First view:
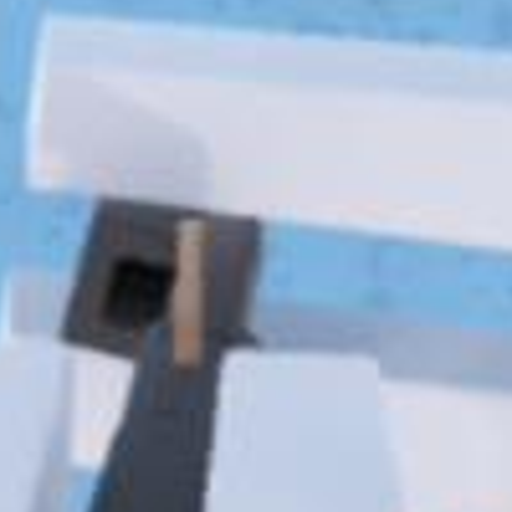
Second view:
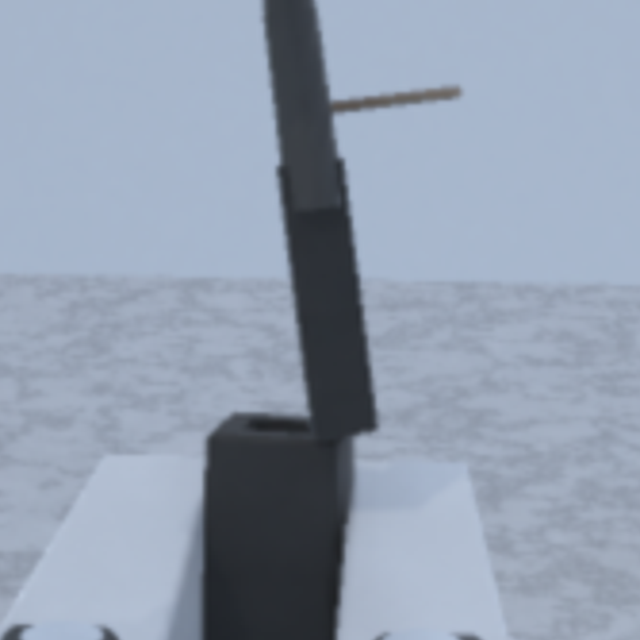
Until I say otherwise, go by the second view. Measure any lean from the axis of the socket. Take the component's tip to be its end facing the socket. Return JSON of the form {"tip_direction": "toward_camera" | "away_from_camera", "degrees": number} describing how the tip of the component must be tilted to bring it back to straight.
{"tip_direction": "away_from_camera", "degrees": 4}
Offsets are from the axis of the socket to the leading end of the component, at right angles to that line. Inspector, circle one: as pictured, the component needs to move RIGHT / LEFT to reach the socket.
Left
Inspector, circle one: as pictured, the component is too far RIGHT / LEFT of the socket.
Right
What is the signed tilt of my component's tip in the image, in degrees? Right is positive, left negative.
9°
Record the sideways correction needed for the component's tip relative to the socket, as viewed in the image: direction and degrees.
Left, 9°
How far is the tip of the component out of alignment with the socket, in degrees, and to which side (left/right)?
9 degrees, right
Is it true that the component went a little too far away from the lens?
No
